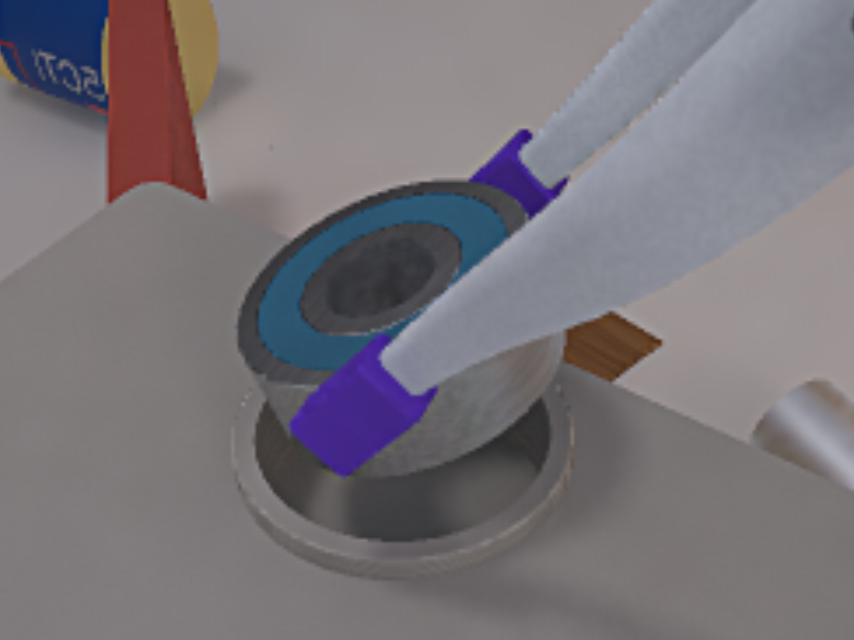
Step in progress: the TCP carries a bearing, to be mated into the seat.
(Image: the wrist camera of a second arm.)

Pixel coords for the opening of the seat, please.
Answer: (402,430)

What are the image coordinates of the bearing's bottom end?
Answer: (421,368)

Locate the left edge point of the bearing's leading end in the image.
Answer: (285,412)

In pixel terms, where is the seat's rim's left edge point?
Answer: (254,437)

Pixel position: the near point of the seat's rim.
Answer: (408,541)

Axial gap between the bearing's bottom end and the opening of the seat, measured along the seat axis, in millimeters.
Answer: 8 mm

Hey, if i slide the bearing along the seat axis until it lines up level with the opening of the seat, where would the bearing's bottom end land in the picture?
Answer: (423,408)

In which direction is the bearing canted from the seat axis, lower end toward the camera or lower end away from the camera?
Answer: toward

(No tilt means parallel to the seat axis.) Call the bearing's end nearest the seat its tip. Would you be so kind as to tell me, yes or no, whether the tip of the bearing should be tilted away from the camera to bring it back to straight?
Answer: Yes

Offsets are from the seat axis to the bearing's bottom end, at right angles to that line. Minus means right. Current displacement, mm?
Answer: -3 mm

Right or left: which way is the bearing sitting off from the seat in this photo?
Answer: right

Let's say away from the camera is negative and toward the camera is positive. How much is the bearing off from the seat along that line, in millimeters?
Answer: -4 mm

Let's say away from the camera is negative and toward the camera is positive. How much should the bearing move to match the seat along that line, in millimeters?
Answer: +4 mm

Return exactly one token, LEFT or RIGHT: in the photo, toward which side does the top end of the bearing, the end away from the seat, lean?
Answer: LEFT

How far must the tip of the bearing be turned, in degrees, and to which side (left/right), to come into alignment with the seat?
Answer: 18 degrees, left

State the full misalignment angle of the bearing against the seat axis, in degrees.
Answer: 18°
